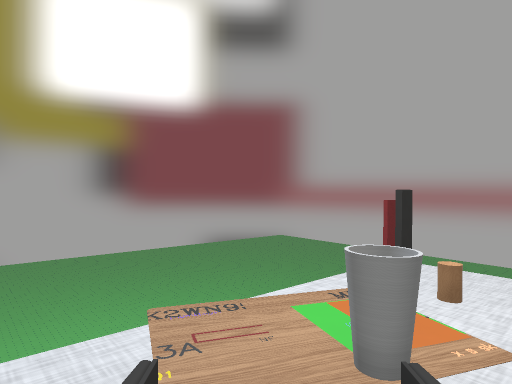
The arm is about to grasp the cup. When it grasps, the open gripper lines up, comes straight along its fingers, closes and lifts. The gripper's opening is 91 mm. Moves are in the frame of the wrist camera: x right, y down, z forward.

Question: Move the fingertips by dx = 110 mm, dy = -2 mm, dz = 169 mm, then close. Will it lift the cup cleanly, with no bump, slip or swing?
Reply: Yes.

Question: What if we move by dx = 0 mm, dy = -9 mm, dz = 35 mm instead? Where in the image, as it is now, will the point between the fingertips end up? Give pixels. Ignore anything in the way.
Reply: (274, 315)

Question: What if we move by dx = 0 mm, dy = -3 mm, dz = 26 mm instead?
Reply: (275, 334)

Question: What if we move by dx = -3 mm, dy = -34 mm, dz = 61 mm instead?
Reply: (266, 252)
